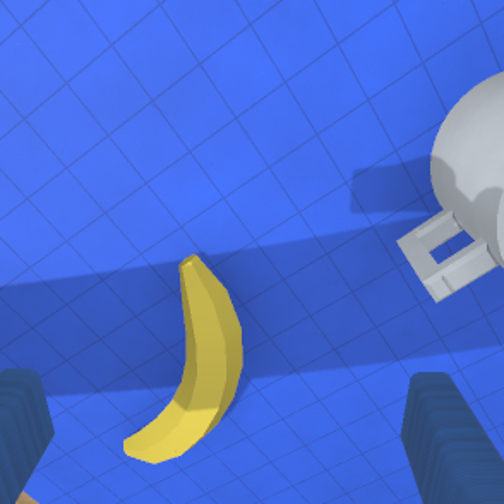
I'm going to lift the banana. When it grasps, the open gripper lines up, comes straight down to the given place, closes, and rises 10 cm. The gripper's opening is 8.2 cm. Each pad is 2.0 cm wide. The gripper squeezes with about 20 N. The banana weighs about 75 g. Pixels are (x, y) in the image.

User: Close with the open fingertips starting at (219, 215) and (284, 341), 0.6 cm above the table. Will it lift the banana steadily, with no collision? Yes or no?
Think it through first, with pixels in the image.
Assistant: Way in: clear.
Between the pads: nothing. They close 0.4 cm to the side of it.
Answer: No
